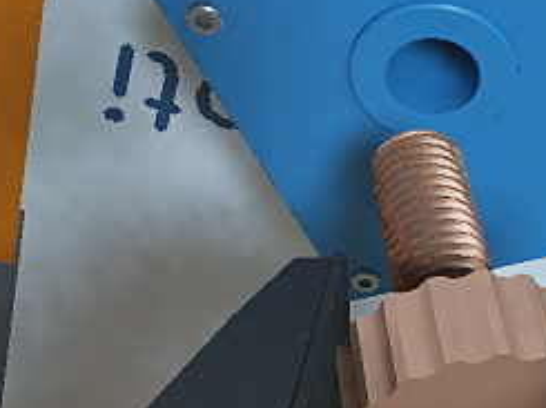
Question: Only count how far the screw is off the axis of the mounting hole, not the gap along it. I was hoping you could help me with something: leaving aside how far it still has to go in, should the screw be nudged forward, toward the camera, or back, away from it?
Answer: forward
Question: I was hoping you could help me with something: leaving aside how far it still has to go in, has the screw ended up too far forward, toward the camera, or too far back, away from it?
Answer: back
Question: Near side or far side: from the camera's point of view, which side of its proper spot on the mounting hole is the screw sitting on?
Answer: Far side
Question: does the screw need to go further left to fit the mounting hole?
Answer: no
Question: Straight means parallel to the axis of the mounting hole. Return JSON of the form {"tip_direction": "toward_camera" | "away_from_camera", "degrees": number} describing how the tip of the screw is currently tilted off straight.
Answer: {"tip_direction": "away_from_camera", "degrees": 2}
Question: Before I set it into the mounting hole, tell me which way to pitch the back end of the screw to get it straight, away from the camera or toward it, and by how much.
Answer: Away from the camera by 2°
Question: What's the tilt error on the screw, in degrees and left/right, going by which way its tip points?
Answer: 10° left
